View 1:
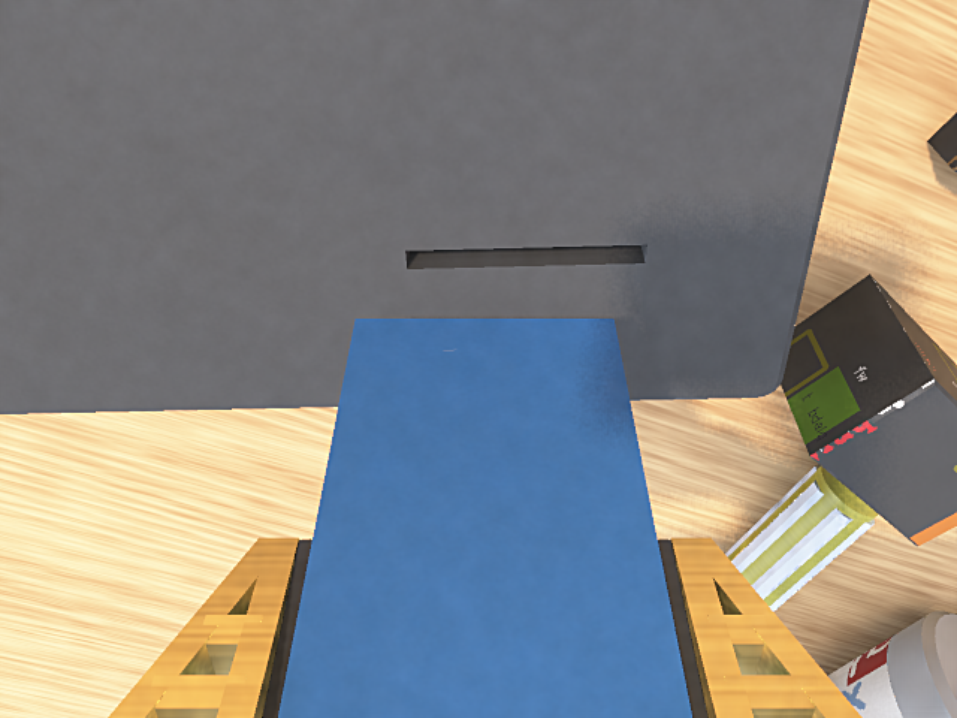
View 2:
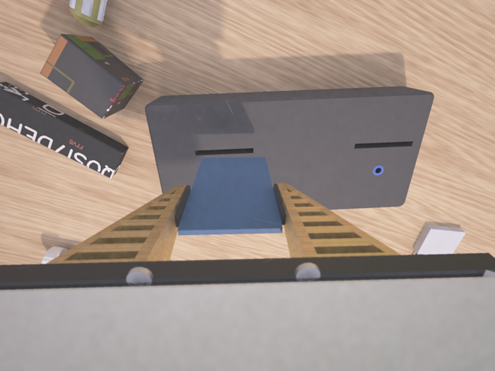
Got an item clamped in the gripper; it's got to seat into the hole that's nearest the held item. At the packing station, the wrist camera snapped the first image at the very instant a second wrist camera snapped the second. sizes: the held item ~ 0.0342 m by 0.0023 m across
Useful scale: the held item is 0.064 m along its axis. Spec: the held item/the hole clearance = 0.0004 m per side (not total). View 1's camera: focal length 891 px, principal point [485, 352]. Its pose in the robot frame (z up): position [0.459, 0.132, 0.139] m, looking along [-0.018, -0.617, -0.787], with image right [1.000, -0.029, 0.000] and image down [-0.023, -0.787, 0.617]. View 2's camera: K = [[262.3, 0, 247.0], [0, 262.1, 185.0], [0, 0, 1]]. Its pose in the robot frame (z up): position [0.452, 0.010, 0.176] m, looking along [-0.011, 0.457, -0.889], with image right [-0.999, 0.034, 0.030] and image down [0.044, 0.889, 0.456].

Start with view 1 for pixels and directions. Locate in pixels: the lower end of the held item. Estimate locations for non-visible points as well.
[484, 324]
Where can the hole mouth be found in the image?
[526, 257]
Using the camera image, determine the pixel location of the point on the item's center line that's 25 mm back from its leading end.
[484, 457]
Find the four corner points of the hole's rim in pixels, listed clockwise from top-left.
[405, 250], [647, 244], [645, 263], [407, 269]
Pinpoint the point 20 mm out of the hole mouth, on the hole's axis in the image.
[531, 340]
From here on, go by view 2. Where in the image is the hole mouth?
[224, 151]
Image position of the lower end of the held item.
[233, 159]
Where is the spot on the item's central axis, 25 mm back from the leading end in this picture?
[232, 179]
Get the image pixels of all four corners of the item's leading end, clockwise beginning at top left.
[202, 157], [265, 156], [265, 160], [202, 161]
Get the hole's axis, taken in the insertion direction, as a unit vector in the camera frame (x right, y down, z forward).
[-0.03, -0.46, 0.89]
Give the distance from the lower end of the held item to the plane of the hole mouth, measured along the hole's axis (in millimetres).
15.1 mm
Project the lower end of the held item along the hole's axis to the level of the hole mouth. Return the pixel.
[234, 149]
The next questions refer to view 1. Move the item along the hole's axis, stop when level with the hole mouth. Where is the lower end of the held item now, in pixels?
[484, 263]
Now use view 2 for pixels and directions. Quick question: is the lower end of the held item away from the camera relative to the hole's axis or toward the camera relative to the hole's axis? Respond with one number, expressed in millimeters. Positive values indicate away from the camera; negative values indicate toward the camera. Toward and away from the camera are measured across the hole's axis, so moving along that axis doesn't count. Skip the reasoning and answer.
-1.8
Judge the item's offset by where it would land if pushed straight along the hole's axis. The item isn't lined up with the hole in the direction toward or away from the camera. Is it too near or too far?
Too near
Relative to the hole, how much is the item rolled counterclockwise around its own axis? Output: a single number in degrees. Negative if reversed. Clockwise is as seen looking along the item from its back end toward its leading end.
-2
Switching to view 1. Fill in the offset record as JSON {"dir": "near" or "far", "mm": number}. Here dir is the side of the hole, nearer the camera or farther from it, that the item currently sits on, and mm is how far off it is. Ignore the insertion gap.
{"dir": "far", "mm": 0.8}
